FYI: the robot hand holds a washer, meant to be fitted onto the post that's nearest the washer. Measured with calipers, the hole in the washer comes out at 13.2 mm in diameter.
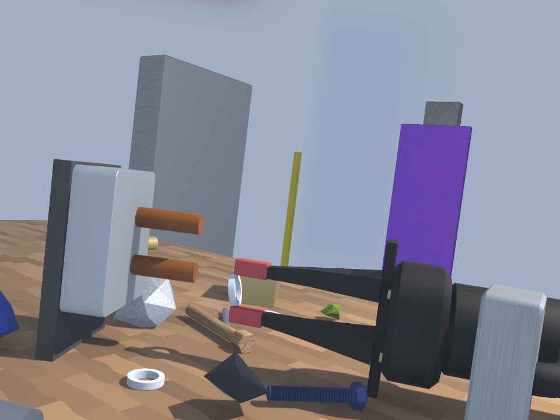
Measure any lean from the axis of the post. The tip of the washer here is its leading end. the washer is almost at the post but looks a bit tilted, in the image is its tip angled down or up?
its tip is angled down.
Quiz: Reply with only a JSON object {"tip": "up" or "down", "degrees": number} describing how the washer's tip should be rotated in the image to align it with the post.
{"tip": "up", "degrees": 11}
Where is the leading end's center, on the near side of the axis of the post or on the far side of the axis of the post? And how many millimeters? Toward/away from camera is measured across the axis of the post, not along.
Hard to tell from this view: probably between 8 mm to the near side and 4 mm to the far side. A closer look or another angle would help.
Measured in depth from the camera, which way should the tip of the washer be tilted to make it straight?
Toward the camera
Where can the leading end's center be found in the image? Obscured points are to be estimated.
[231, 290]
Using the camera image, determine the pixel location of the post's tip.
[195, 272]
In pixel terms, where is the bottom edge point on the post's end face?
[194, 283]
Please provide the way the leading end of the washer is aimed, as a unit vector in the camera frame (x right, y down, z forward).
[-0.99, 0.09, 0.14]
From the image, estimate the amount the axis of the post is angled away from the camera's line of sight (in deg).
77 degrees
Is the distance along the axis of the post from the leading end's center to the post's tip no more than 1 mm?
No
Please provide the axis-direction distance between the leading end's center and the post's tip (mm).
24 mm
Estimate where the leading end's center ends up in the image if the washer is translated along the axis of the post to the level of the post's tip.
[193, 284]
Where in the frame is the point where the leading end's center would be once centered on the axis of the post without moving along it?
[234, 278]
